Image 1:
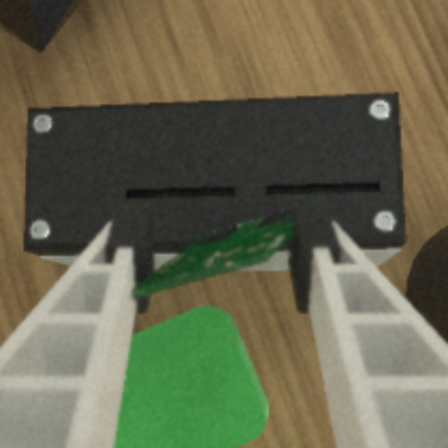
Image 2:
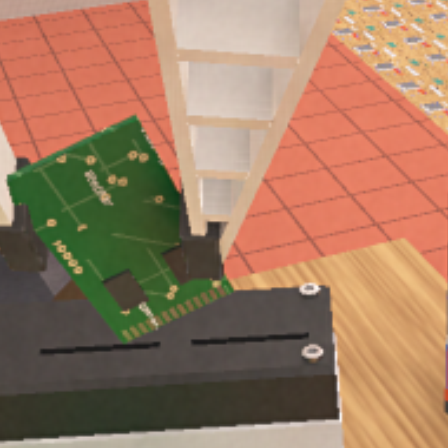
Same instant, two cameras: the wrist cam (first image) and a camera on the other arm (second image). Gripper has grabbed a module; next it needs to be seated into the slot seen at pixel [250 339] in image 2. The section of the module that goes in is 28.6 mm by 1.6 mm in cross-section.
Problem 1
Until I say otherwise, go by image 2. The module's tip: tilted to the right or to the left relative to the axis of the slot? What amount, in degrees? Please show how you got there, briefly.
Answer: Tip at (178, 315)
50 mm back along its center line: (70, 153)
If it were straight, that would be at (133, 94)
The difference has a component of 69.0 px to the left
At about 5.35 px/mm, that's 69.0 / 5.35 = 12.9 mm
Its tail end leans asin(12.9 / 50) = 15° that way, so its tip points to the right
Answer: right, 15°

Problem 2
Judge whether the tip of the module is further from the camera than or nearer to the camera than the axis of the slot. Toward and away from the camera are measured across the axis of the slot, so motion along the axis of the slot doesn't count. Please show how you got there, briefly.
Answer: Tip at (178, 315), slot at (250, 339)
Gap along the axis ≈ 14.0 mm
Pushed straight in, it lands at (188, 365)
Its miss has a component of 17.6 px nearer to the camera
Scale that way ≈ 2.29 px/mm
Offset = 17.6 / 2.29 = 7.7 mm
Answer: nearer

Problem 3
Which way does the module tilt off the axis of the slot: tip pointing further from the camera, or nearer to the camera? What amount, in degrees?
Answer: further, 18°

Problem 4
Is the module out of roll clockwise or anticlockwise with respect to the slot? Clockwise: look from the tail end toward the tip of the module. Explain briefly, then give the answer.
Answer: Across its tip, its midline runs from (122, 342) to (233, 289)
Matched to the slot, that would run from (120, 329) to (236, 301)
So it's rolled about 15° anticlockwise
Answer: anticlockwise

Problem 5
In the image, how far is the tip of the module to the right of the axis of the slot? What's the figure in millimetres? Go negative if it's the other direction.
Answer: -16.0

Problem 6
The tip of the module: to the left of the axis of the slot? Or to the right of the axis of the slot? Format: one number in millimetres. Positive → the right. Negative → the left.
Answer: -16.0

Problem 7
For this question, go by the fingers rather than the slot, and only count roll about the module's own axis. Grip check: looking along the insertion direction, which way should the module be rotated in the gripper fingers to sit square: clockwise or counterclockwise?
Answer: Clockwise

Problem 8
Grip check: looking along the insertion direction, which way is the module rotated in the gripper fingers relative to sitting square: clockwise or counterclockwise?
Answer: Counterclockwise
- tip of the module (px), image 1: (263, 219)
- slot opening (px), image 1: (322, 188)
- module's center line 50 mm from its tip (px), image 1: (193, 276)
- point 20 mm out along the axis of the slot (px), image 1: (325, 172)
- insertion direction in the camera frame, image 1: [0.11, 0.15, 0.98]
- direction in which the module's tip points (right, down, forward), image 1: [0.31, -0.20, 0.93]
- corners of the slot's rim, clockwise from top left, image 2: (191, 340), (309, 332), (309, 338), (190, 345)
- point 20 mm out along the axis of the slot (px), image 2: (239, 267)
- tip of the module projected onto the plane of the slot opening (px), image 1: (265, 227)

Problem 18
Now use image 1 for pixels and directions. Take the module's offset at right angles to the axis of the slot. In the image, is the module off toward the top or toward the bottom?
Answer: Bottom

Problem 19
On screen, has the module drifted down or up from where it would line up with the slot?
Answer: Down
